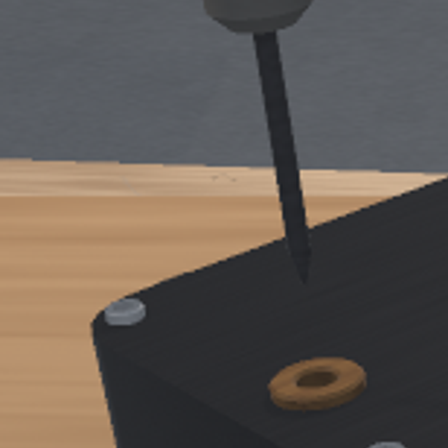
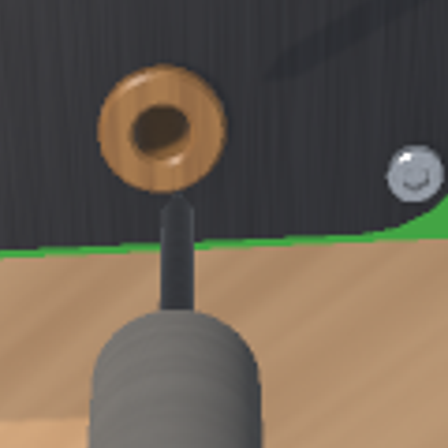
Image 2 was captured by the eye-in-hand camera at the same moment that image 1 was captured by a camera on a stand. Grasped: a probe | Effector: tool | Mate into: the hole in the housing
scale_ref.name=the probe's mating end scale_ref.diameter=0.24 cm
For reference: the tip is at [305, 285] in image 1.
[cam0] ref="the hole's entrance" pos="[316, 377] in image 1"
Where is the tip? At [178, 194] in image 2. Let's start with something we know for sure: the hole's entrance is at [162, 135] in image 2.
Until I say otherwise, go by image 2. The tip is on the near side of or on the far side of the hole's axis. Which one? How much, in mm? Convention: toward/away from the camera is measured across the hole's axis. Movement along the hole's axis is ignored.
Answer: 0 mm
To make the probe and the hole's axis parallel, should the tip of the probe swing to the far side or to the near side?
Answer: Near side
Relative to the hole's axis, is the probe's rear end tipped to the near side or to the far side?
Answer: Near side
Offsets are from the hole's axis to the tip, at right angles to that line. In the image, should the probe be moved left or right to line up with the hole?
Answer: Left
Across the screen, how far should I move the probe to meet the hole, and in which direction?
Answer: 1 mm to the left
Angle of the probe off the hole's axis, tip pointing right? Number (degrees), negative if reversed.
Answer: 2.2
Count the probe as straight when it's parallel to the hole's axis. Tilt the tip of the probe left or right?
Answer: Left
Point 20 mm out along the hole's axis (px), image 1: [284, 199]
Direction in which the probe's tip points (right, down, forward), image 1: [0.08, 0.86, 0.50]
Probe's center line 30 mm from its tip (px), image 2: [175, 388]
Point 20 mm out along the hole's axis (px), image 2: [171, 255]
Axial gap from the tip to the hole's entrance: 11 mm
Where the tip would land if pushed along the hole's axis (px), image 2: [173, 132]
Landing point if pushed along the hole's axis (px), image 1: [322, 379]
